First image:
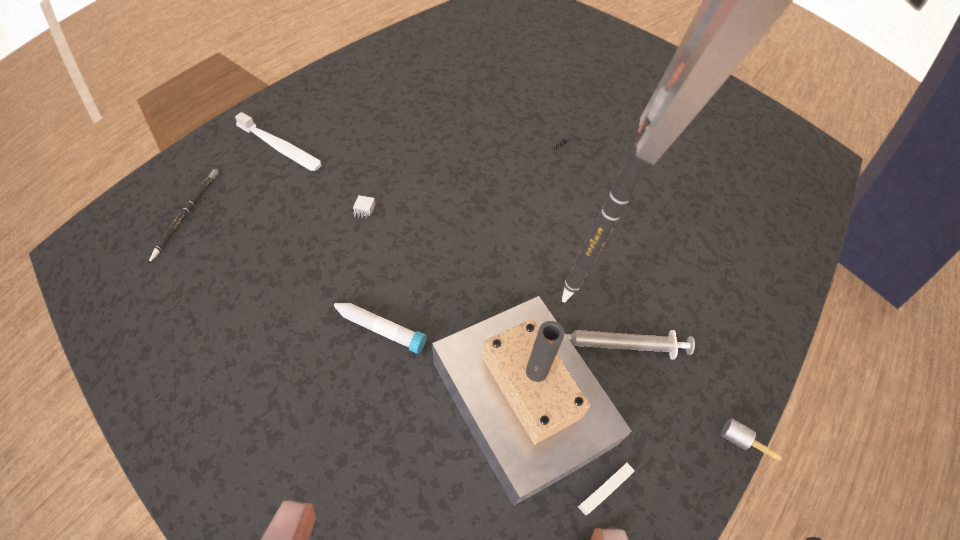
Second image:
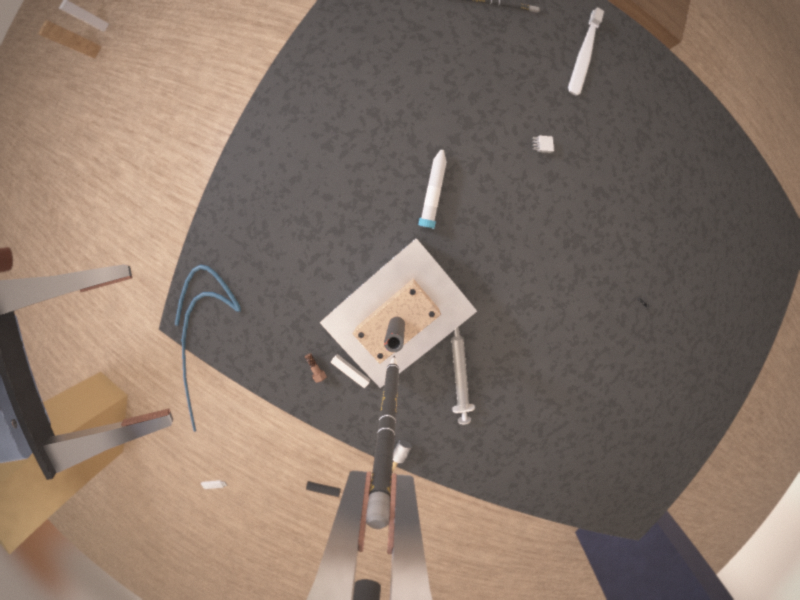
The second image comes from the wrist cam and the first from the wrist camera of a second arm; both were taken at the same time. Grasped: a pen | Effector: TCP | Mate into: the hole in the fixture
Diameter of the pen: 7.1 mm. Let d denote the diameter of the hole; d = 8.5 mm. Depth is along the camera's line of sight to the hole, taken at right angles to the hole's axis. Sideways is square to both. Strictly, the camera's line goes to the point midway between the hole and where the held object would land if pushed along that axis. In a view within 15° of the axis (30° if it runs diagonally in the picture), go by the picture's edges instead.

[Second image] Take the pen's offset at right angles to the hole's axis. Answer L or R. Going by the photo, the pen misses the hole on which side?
R

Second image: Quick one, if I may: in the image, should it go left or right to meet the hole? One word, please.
left

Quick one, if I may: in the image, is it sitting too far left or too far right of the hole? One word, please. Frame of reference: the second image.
right

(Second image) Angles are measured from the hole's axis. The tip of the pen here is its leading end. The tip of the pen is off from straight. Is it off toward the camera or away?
toward

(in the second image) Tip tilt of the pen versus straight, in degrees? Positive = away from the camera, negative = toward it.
-5°
